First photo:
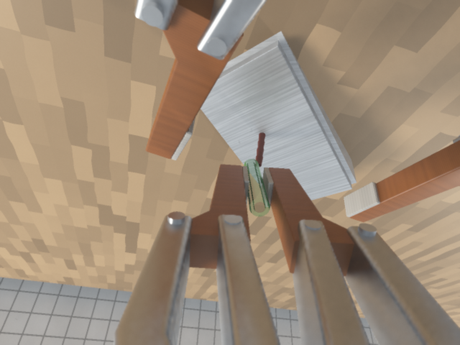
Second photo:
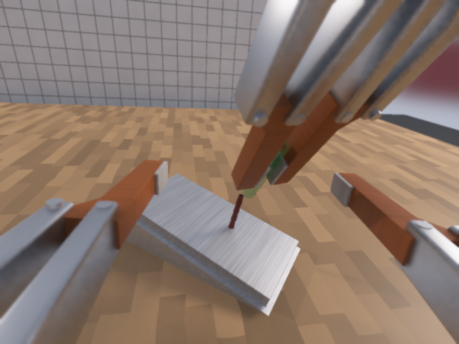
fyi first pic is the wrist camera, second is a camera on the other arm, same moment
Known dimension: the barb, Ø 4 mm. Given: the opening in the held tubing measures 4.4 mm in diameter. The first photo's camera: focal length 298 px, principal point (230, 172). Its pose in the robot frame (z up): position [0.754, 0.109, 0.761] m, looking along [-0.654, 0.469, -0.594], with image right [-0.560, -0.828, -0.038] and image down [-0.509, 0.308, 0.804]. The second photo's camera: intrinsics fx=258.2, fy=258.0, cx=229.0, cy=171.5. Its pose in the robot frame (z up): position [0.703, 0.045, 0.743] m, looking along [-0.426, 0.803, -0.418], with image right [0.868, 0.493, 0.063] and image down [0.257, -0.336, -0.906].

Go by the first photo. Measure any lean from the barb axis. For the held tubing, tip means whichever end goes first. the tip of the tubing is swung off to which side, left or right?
left
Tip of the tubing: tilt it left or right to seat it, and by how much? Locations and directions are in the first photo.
Right by 7°
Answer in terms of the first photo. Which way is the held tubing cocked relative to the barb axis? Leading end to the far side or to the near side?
Far side
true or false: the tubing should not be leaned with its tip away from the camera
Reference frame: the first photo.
true
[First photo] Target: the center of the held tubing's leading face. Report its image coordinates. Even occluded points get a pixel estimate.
(251, 165)
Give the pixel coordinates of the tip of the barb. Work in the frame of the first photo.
(258, 165)
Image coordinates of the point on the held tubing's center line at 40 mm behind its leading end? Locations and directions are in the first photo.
(258, 199)
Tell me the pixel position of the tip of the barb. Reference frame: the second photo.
(241, 195)
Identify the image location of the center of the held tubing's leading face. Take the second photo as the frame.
(248, 193)
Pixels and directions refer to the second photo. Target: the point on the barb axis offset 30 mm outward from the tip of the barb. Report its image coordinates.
(255, 151)
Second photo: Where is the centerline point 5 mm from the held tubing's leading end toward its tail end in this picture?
(251, 189)
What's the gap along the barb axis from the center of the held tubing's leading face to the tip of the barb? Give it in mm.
2.2 mm
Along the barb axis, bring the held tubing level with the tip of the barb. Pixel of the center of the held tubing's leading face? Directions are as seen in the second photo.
(247, 196)
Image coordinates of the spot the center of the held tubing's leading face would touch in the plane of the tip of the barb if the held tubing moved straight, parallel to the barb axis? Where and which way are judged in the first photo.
(251, 162)
